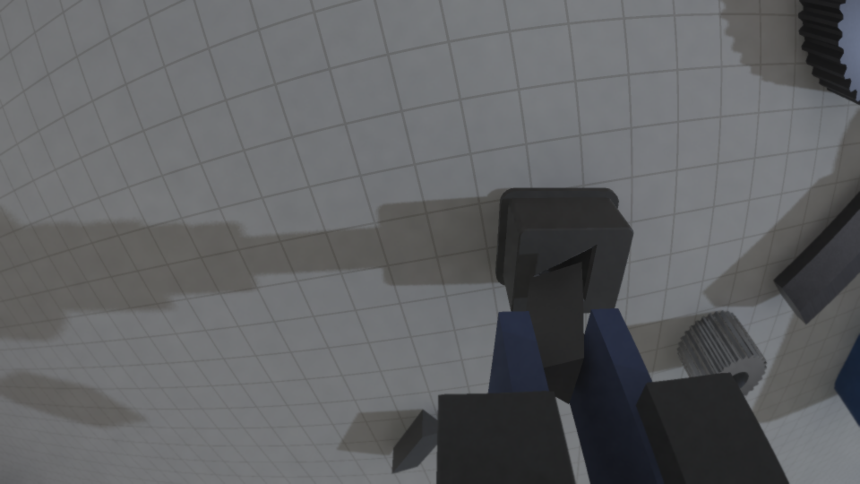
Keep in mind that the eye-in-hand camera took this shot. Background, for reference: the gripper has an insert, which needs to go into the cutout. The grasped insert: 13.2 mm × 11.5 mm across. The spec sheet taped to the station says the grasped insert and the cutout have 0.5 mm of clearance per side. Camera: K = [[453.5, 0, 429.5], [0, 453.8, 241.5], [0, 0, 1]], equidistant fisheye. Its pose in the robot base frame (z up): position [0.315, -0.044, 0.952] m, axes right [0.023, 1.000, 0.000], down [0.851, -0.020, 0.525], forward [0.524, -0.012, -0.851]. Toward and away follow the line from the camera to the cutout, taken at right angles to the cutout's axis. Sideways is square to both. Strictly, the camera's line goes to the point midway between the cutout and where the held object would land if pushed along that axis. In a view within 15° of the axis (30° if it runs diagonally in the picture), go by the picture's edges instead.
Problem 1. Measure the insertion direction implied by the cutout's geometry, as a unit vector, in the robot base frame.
[0.00, 0.00, -1.00]
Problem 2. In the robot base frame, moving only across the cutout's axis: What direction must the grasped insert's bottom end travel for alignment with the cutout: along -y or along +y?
+y
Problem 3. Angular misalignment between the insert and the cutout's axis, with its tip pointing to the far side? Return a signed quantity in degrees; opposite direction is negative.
7
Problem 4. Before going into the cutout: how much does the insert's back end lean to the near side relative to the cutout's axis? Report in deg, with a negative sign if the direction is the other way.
7
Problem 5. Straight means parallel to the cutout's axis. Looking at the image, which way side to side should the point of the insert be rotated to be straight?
Left
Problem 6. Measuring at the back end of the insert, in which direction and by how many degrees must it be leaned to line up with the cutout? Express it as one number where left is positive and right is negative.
-13°
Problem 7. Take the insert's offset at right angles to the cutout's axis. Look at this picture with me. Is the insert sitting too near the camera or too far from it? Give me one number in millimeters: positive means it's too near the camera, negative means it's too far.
+2.5 mm
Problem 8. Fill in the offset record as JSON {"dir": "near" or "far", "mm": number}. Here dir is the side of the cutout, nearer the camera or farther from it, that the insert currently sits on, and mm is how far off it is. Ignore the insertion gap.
{"dir": "near", "mm": 2.5}
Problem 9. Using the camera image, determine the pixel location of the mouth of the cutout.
(572, 275)
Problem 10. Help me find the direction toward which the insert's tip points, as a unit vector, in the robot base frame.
[0.01, 0.25, -0.97]
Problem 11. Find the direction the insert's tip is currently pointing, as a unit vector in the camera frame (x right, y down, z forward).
[0.25, -0.50, 0.83]
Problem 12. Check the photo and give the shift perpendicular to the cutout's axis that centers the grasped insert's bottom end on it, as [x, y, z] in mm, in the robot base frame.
[0.8, 3.9, 0.0]
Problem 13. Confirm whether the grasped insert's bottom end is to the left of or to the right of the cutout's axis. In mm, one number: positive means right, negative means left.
-3.2
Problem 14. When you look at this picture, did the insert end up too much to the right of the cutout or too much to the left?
left
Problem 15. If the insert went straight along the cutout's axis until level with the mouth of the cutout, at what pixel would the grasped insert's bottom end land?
(557, 272)
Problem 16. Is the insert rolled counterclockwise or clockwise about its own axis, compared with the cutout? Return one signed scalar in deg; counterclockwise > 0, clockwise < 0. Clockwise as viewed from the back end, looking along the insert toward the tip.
-1
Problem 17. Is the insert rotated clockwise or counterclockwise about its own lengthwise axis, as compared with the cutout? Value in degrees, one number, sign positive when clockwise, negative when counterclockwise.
1
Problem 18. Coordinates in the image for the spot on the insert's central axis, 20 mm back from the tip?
(558, 338)
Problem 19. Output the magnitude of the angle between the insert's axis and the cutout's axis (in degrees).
15
